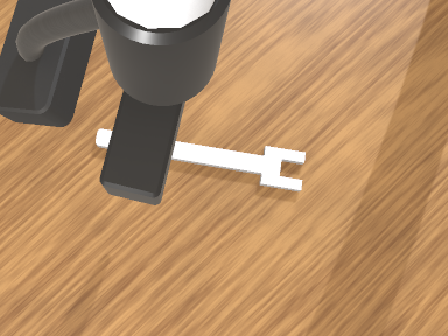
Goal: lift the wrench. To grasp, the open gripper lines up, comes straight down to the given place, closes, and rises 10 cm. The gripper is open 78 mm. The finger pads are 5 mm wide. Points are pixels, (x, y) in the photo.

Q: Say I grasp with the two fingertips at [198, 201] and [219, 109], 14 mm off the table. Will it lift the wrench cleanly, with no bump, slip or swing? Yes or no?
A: No
